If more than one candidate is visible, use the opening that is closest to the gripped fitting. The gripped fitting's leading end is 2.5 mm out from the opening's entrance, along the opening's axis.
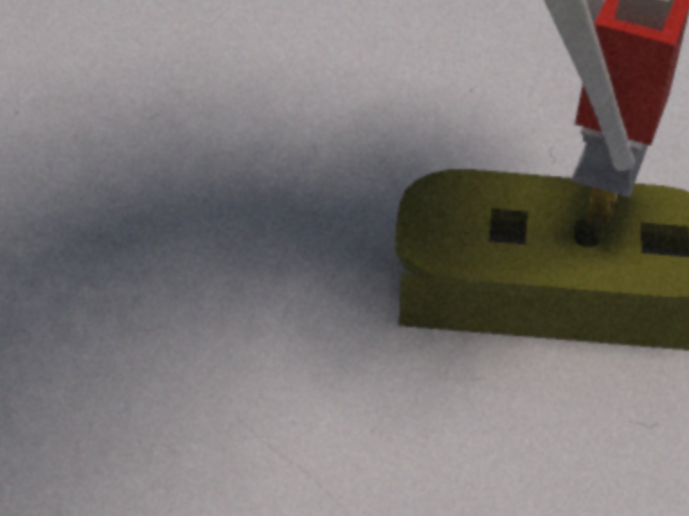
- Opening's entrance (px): (587, 232)
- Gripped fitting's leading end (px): (600, 213)
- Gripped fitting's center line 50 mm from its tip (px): (630, 75)
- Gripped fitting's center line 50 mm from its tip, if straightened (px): (618, 72)
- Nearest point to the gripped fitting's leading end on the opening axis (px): (588, 226)
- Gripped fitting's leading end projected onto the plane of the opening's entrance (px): (599, 220)
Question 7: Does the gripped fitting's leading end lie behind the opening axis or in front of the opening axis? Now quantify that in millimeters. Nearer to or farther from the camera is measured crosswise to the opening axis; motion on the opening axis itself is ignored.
Behind, 6.7 mm
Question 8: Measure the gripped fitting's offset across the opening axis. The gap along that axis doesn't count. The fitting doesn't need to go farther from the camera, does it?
No, it doesn't.
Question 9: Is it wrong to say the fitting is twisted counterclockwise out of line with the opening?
Yes
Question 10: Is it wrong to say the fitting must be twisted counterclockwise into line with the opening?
No
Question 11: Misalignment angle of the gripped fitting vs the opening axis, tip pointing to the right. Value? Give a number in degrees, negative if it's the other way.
-4
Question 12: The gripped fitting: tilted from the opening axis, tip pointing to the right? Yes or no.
No
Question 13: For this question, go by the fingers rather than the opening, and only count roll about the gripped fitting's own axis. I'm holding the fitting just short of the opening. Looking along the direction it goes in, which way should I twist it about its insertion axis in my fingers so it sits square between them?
Counterclockwise
